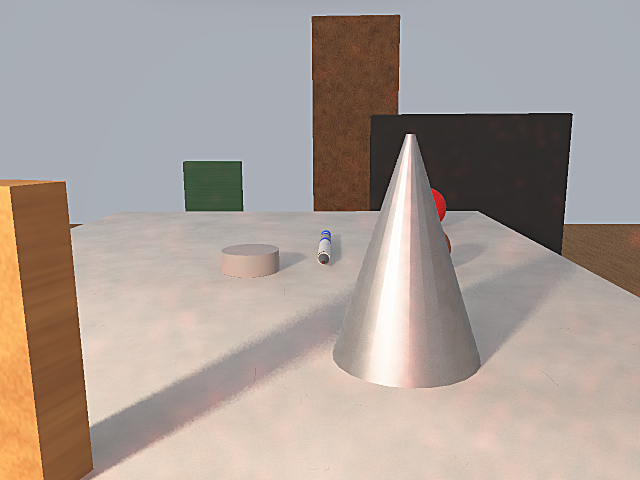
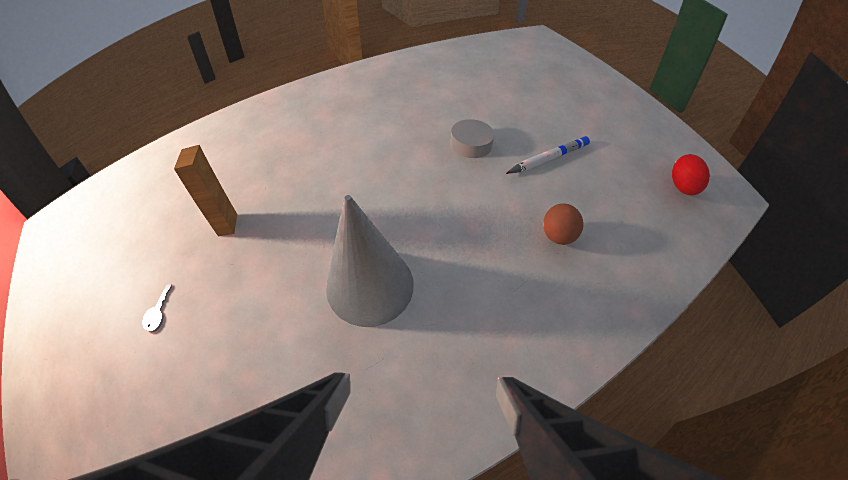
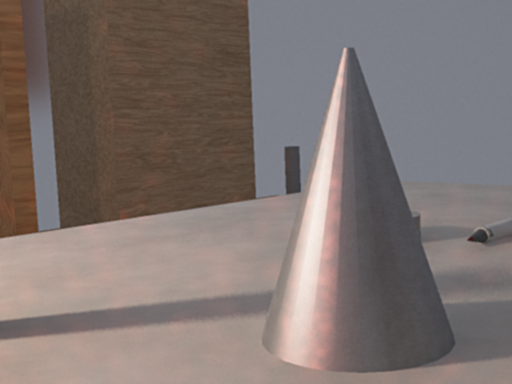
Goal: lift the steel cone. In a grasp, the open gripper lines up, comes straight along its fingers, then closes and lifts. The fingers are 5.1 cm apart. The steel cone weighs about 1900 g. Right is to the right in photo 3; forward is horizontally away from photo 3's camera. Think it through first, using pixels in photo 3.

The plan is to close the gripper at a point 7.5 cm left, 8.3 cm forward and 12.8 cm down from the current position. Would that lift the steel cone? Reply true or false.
Open fingertips: [323, 233] and [447, 223]
Their height above the table: 5.4 cm
Way in: clear.
Between the pads: nothing. They close 1.0 cm short of it.
Answer: false
